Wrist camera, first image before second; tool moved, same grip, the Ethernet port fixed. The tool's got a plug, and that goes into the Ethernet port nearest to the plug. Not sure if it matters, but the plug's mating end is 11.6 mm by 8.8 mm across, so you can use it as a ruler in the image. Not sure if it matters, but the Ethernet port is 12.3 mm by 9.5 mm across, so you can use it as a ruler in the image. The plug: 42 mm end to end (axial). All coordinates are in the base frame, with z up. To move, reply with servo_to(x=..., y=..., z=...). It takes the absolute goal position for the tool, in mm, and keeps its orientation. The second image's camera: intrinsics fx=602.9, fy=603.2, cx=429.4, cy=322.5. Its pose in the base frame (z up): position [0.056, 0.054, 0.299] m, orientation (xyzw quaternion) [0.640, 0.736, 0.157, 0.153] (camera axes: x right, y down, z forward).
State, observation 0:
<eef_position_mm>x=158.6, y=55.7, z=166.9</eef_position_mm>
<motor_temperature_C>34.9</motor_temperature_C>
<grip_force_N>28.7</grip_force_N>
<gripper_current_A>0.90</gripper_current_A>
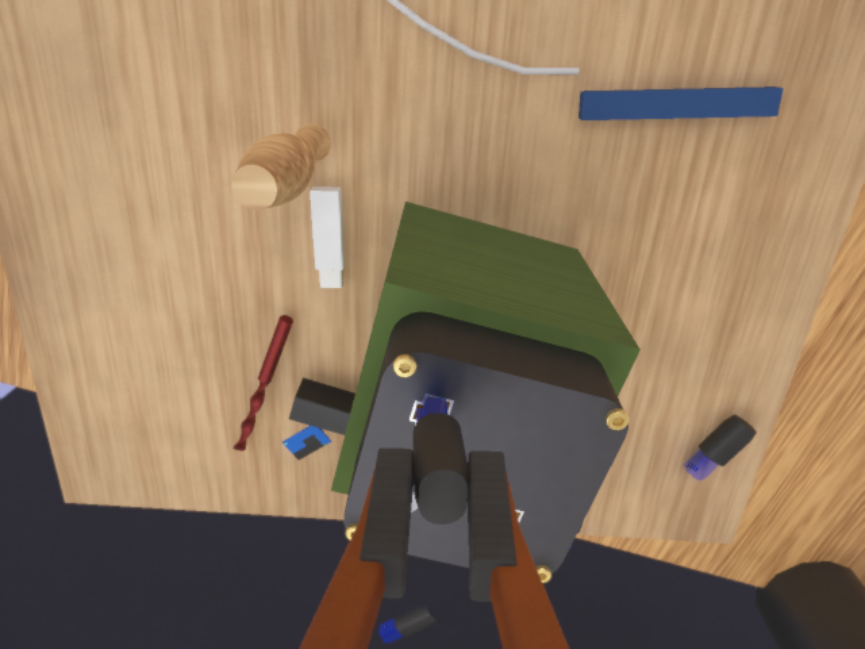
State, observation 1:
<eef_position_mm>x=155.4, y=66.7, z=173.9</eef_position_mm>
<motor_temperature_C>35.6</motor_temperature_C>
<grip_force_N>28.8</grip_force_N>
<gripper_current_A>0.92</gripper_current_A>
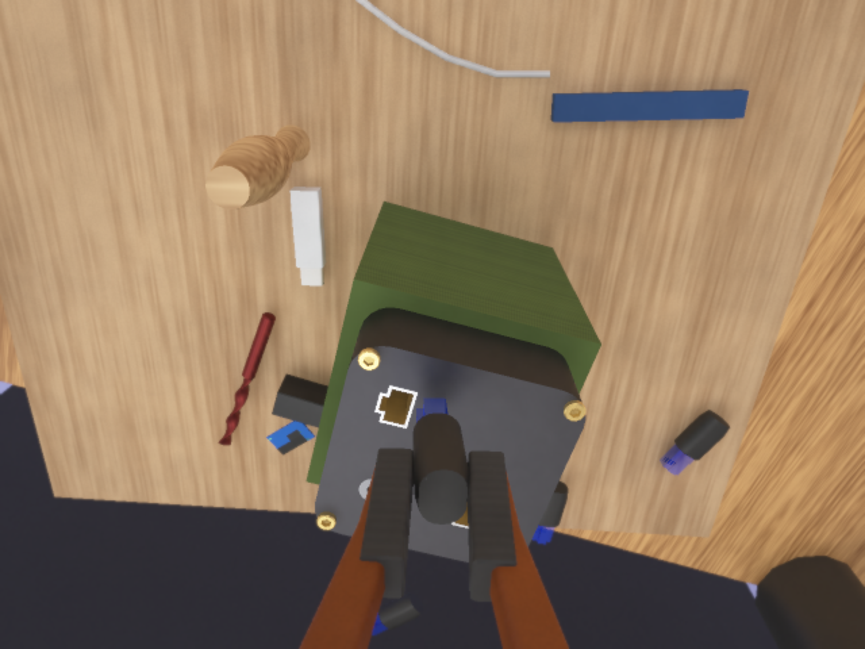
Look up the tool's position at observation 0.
x=158.6, y=55.7, z=166.9
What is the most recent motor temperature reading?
35.6 C
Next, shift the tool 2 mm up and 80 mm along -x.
servo_to(x=75.4, y=66.7, z=175.9)
